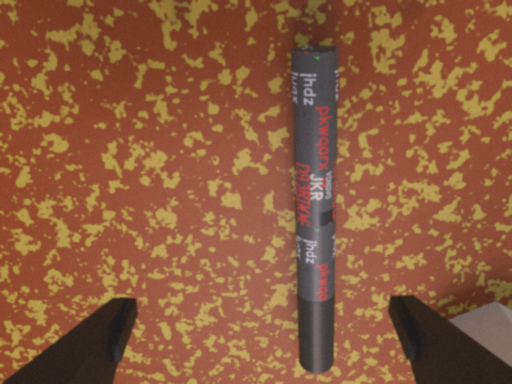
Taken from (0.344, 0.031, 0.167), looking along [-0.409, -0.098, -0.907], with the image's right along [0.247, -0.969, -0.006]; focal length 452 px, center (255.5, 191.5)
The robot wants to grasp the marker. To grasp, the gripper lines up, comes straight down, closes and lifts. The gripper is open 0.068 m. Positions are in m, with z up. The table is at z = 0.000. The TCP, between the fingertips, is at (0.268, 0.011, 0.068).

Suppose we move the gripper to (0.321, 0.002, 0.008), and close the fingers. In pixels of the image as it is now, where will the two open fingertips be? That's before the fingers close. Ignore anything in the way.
(224, 79) and (421, 76)

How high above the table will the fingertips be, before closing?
0.008 m

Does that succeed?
Yes.
